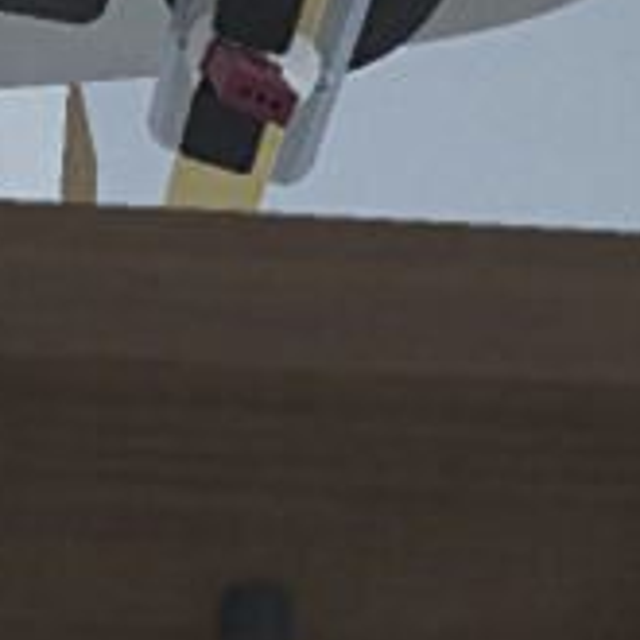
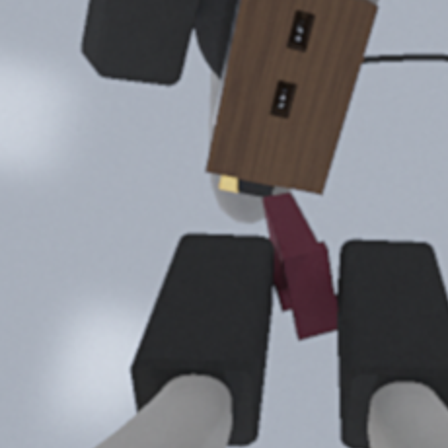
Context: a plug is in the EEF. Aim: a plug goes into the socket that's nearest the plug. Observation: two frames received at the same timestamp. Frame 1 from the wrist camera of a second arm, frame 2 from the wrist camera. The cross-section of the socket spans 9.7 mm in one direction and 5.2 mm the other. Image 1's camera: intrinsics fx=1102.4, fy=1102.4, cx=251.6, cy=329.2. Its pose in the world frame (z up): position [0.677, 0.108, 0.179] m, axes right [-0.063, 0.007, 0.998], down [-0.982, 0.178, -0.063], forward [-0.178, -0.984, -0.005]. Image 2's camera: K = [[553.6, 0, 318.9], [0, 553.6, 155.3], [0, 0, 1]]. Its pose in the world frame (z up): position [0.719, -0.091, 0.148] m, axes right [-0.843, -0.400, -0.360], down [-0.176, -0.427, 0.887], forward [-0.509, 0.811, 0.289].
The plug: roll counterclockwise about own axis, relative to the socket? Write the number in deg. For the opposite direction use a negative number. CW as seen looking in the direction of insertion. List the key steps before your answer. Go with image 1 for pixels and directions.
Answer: Across its tip, its midline runs from (252, 115) to (268, 81)
Matched to the socket, that would run from (259, 117) to (261, 80)
So it's rolled about 23° counterclockwise
=> 23

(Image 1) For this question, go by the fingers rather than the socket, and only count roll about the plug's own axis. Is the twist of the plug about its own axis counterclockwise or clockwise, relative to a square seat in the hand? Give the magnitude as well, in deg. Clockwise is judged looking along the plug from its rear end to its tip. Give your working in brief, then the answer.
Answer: Across its tip, its midline runs from (252, 115) to (268, 81)
Square in the fingers, that would run from (256, 117) to (265, 80)
So it's rolled about 11° counterclockwise
=> 11 degrees counterclockwise

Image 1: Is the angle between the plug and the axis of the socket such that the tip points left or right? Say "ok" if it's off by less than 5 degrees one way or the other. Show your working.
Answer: Tip at (260, 98)
20 mm back along its center line: (240, 68)
If it were straight, that would be at (261, 55)
The difference has a component of 20.6 px left
At about 7.33 px/mm, that's 20.6 / 7.33 = 2.8 mm
Its rear end leans asin(2.8 / 20) = 8° that way, so its tip points right
=> right

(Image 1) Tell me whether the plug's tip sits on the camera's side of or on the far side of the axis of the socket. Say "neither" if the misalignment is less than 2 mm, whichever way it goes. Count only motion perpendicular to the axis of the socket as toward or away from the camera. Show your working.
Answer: Image 1: tip at (260, 98), socket at (257, 417)
Image 2: tip at (281, 222), socket at (283, 99)
Let g be the gap along the axis, d the offset away from image 1's camera, and s the offset to the right in image 1
s ≈ 0.0 mm
In image 1 it looks 38.1 mm out along the axis: 0.55 g - 0.84 d = 38.1
In image 2 it looks -2.9 mm across the axis (right is positive): 0.91 d - 0.42 s = -2.9
Solving: g = 64.4 mm, d = -3.2 mm
=> camera's side

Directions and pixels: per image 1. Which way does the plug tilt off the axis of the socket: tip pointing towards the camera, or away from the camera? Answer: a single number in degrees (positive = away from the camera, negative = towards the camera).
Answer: -5

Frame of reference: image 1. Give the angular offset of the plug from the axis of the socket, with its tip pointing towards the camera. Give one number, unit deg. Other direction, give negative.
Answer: 5
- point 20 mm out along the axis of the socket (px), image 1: (258, 289)
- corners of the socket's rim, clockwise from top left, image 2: (277, 79), (298, 84), (288, 119), (269, 115)
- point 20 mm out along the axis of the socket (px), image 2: (287, 125)
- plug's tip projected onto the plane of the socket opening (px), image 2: (271, 96)
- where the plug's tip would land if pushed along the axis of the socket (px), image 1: (258, 378)

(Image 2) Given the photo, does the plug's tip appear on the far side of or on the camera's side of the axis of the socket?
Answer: camera's side

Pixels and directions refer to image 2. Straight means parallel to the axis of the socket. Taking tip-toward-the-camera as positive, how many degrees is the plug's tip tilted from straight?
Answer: -6 degrees
